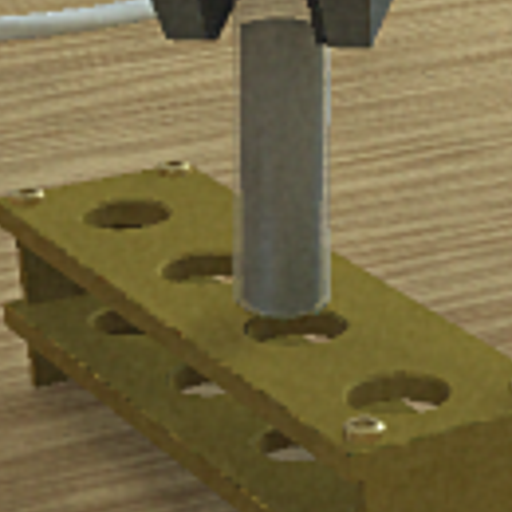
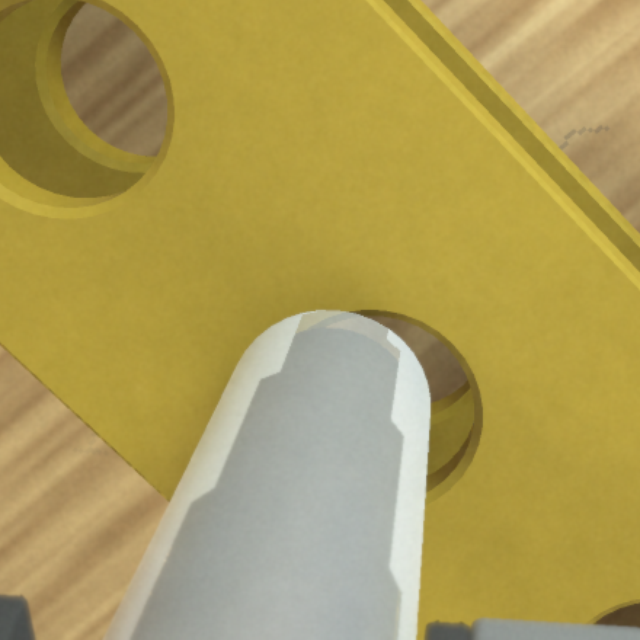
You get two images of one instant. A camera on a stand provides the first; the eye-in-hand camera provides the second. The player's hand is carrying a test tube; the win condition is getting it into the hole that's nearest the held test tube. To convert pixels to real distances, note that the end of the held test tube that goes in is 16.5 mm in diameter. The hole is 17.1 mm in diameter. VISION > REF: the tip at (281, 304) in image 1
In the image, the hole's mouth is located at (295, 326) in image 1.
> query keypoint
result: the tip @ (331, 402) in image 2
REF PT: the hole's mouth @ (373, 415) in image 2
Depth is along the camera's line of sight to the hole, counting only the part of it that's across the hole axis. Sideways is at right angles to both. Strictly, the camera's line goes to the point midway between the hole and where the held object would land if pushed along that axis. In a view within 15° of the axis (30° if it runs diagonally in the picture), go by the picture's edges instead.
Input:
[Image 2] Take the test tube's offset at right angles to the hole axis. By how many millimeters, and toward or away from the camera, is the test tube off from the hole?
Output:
0.9 mm toward the camera.
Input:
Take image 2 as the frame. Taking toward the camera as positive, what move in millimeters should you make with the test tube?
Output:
-0.9 mm
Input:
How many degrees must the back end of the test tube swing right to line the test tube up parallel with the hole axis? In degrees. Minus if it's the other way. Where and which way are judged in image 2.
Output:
-3
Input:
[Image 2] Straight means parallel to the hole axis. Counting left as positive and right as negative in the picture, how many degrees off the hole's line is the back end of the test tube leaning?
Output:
-3°
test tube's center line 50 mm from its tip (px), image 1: (281, 28)
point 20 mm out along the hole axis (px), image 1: (289, 218)
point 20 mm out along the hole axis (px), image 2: (340, 507)
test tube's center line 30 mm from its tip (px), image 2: (289, 559)
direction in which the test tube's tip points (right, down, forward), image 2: [-0.07, -0.26, 0.96]
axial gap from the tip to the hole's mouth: 3.1 mm
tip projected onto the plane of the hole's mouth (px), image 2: (336, 390)
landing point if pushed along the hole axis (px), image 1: (282, 320)
